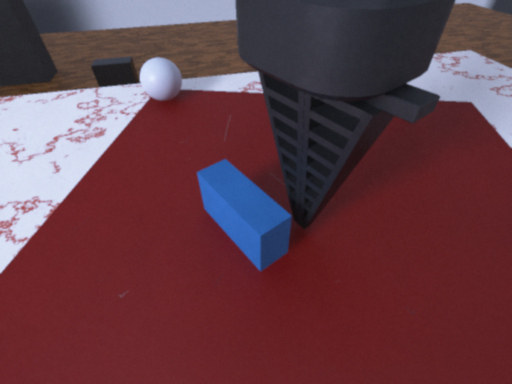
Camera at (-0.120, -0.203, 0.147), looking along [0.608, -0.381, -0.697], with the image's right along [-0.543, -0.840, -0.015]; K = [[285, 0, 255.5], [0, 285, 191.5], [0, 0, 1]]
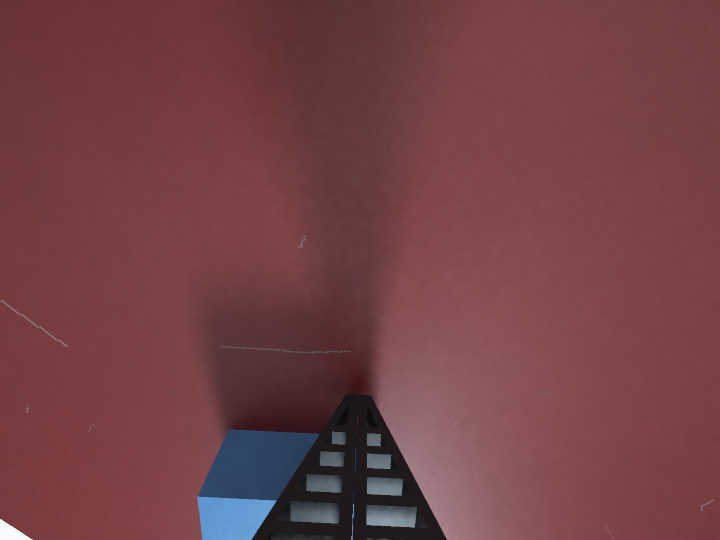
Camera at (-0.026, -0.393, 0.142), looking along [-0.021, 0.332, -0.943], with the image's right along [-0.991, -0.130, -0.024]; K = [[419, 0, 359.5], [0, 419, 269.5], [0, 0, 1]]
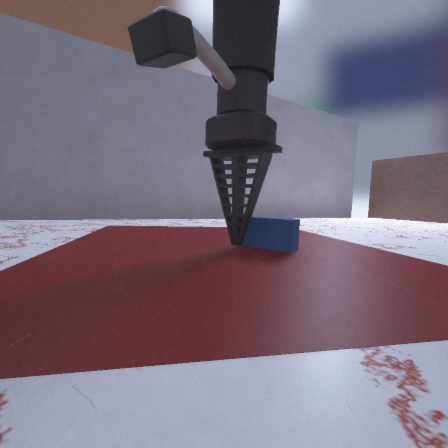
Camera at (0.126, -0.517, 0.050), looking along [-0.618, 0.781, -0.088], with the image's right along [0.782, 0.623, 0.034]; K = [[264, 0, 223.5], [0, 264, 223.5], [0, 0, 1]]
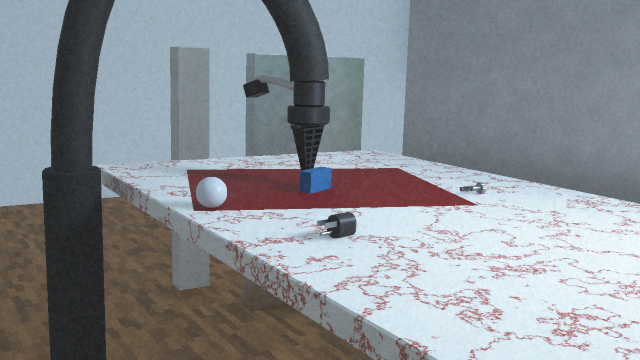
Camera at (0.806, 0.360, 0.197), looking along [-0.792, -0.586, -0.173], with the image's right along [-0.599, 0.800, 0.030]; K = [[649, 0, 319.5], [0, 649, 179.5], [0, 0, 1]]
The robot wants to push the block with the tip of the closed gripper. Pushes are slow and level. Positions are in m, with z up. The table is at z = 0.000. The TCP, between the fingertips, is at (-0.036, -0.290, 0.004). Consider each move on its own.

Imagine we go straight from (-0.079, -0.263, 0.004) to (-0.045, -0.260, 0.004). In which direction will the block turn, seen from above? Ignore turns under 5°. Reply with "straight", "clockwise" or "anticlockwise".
straight

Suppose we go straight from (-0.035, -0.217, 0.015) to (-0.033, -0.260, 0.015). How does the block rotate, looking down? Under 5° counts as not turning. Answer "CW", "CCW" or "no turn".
CCW

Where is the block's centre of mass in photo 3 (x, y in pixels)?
(268, 232)

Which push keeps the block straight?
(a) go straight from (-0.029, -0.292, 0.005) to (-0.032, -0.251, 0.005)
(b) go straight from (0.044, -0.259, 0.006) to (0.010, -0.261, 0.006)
(b)

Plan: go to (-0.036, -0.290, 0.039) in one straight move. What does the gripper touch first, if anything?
Nothing

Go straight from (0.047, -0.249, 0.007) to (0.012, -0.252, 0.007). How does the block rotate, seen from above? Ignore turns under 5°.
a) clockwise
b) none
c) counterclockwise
b

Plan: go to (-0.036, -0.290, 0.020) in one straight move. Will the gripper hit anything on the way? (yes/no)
no

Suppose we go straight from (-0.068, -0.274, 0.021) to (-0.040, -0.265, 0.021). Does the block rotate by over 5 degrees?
No

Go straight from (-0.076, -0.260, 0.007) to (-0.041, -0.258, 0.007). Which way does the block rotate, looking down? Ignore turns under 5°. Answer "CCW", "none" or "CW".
none

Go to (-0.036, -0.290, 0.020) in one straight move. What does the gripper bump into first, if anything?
Nothing

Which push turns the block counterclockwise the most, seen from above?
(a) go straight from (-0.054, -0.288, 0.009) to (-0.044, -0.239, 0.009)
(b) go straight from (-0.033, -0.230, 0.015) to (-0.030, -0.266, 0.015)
(b)
